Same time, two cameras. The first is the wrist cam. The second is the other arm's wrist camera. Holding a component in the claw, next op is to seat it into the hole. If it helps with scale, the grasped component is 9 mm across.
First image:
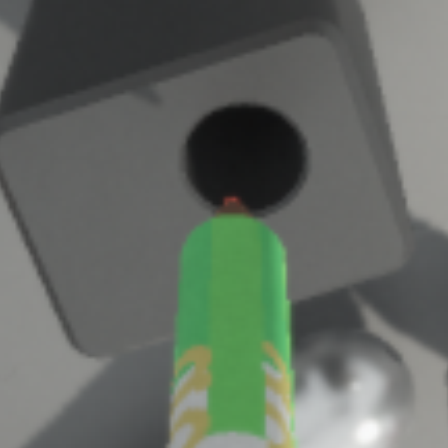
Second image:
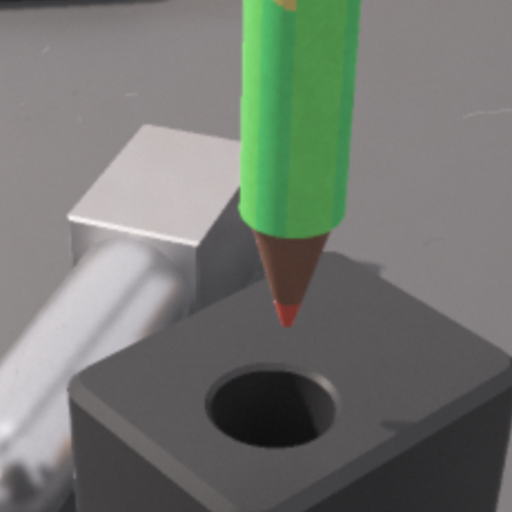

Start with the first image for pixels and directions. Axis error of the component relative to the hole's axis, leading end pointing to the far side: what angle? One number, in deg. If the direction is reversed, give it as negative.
0
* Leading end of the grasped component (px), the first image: (232, 200)
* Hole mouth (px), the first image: (243, 161)
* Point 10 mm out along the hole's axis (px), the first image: (244, 205)
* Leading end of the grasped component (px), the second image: (287, 324)
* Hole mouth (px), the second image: (273, 403)
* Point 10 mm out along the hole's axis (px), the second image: (276, 316)
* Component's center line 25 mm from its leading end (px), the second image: (299, 66)
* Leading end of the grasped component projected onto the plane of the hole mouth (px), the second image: (283, 401)
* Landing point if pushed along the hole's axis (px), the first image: (232, 161)
